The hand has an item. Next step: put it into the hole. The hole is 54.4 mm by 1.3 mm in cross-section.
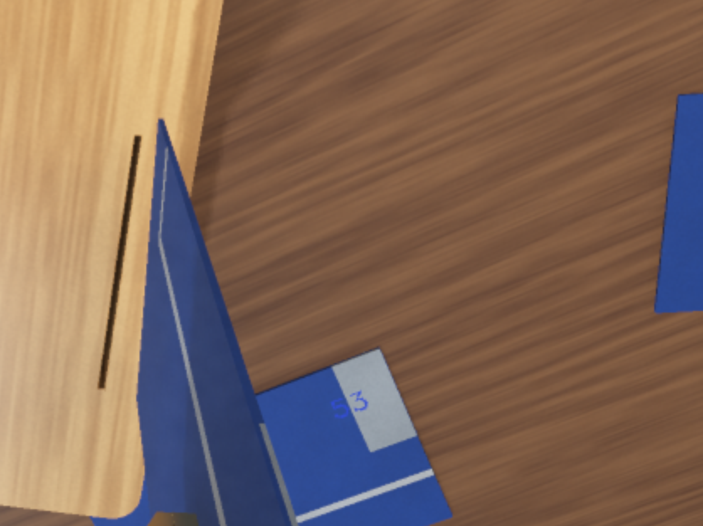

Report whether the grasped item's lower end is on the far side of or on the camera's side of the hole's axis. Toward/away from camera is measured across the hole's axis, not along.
Camera's side
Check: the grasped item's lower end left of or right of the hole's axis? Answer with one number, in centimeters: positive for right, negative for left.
+0.5
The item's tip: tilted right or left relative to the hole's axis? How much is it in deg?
Left, 1°
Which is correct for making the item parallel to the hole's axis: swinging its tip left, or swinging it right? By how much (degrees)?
Right, 1°
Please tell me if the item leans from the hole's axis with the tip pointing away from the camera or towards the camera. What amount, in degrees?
Towards, 2°
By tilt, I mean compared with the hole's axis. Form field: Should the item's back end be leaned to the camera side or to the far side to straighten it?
The back end should be leaned 2° to the camera side.
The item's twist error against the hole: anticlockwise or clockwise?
The twist error is anticlockwise.
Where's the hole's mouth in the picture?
[119, 267]
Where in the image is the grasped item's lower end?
[149, 265]
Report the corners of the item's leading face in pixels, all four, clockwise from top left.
[157, 125], [162, 126], [141, 391], [136, 391]
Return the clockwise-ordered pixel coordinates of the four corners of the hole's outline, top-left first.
[133, 140], [141, 141], [105, 385], [98, 384]
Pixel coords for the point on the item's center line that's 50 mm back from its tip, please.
[188, 481]
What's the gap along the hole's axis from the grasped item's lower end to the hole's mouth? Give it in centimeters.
1.6 cm
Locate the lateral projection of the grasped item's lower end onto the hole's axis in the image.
[122, 310]
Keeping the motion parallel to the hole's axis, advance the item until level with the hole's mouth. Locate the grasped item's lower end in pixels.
[143, 226]
